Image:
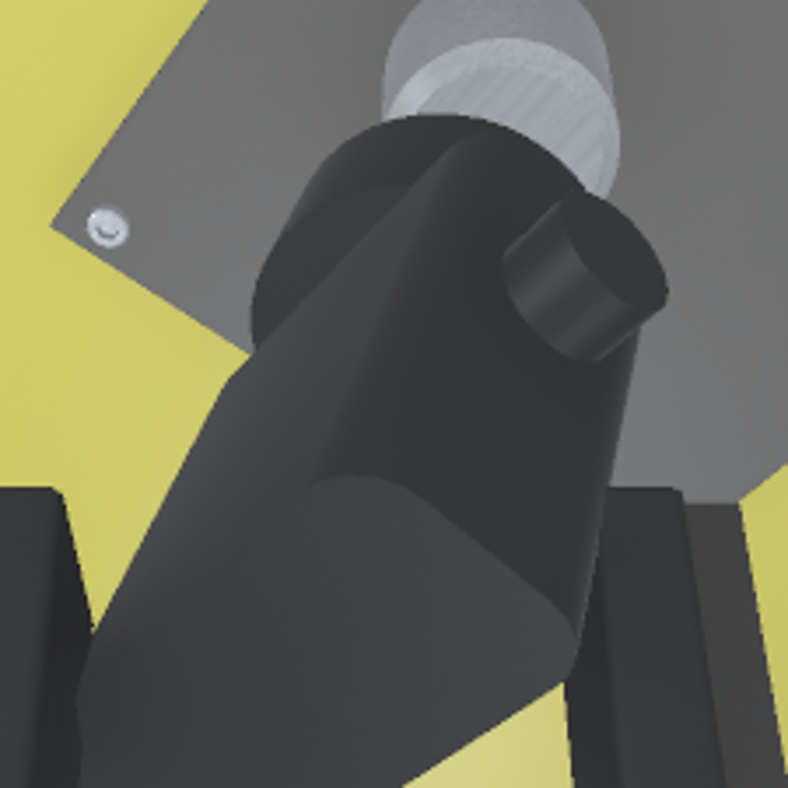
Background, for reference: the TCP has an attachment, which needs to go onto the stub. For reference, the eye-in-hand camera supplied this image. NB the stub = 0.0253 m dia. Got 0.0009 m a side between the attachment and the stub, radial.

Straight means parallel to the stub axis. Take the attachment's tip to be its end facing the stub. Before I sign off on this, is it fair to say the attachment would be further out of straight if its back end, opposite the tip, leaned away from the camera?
No

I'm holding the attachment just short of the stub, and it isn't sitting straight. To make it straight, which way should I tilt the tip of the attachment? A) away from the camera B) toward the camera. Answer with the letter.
B

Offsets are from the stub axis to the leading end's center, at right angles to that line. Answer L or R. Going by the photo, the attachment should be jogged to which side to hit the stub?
R

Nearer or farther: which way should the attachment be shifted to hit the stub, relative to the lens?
Nearer

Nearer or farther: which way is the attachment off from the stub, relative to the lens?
Farther

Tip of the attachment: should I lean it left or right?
Left.

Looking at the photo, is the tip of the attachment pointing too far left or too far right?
It's pointing too far right.
